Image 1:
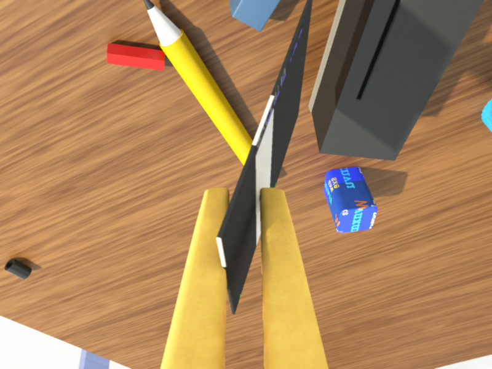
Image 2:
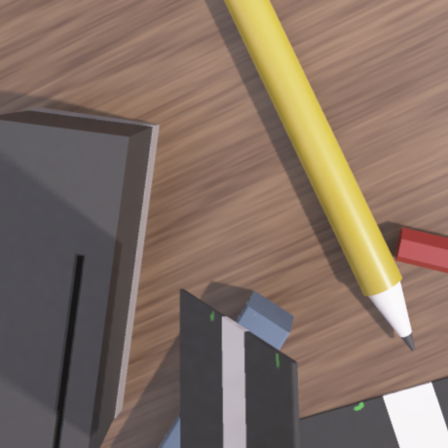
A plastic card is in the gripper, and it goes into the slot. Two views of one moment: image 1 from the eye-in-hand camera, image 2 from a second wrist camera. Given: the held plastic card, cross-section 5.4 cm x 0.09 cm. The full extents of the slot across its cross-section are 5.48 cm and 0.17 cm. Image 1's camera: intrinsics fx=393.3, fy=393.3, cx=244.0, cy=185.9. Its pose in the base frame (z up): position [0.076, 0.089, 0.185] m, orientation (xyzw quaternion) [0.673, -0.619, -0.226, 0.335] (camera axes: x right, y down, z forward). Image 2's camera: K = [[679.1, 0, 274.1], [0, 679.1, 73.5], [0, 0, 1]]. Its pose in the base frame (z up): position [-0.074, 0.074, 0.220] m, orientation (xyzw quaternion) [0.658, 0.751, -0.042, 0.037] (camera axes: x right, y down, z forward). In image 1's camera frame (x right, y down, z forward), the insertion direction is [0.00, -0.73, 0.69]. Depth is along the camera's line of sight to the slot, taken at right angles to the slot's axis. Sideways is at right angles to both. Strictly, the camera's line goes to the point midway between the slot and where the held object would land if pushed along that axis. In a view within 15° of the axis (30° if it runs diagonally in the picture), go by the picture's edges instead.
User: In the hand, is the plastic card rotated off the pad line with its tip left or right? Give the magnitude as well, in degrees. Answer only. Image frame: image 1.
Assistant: 17° right
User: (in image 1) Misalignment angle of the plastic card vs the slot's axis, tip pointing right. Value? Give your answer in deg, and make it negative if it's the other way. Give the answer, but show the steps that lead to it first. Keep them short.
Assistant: Tip at (303, 61)
50 mm back along its center line: (266, 171)
If it were straight, that would be at (322, 155)
The difference has a component of 60.8 px left
At about 3.48 px/mm, that's 60.8 / 3.48 = 17.5 mm
Its tail end leans asin(17.5 / 50) = 20° that way, so its tip points right
=> 20
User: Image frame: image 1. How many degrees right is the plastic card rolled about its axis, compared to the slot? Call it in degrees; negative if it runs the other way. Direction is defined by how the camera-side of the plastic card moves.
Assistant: -7
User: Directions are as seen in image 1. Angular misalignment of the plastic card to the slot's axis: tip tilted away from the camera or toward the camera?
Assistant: Toward
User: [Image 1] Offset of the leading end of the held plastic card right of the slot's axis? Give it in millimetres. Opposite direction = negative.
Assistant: -28.6
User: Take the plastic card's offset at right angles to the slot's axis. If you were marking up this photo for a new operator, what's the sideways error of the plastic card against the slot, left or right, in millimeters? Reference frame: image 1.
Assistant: Left, 28.6 mm
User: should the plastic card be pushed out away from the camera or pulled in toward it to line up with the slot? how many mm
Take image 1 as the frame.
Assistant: pushed out away from the camera, 18.4 mm
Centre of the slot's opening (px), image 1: (382, 42)
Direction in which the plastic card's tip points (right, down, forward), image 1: [0.30, -0.81, 0.51]
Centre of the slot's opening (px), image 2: (66, 357)
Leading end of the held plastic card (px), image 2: (181, 405)
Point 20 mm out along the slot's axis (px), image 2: (41, 391)
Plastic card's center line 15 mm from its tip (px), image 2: (193, 424)
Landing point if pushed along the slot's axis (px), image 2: (192, 368)
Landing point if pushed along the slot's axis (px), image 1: (298, 35)
